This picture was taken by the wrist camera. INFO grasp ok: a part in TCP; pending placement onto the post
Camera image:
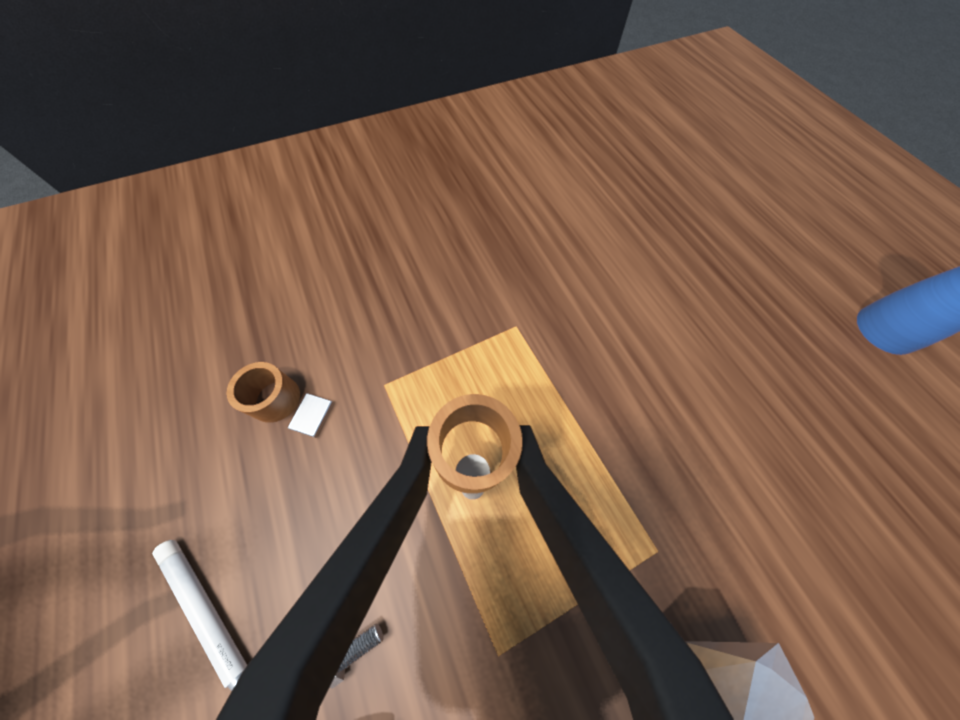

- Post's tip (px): (472, 472)
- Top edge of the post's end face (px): (472, 454)
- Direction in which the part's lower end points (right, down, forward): [-0.06, 0.40, 0.91]
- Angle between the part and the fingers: 52.0°
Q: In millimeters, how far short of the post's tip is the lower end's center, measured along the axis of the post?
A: Can't tell exactly when looking along the axis: about 0 to 13 mm. A look from the side would settle it.
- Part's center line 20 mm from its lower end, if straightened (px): (472, 439)
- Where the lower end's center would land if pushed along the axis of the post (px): (472, 454)
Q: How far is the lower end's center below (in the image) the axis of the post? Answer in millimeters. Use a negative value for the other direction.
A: -6
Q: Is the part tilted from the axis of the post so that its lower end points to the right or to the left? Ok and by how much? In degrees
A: Left, 2.5°
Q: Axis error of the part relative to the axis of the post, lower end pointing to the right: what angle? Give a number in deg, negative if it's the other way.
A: -2.5
